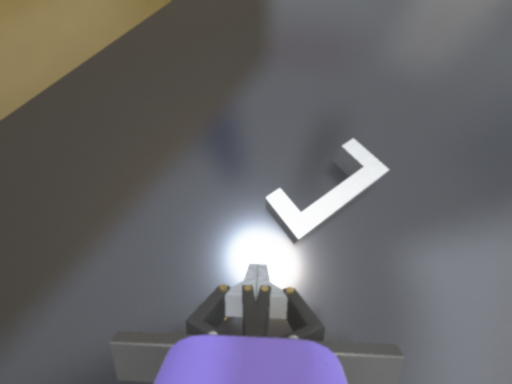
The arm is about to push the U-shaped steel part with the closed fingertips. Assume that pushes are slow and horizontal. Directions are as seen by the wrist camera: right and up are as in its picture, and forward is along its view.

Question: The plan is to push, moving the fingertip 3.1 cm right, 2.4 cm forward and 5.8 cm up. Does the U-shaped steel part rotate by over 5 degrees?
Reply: Yes.
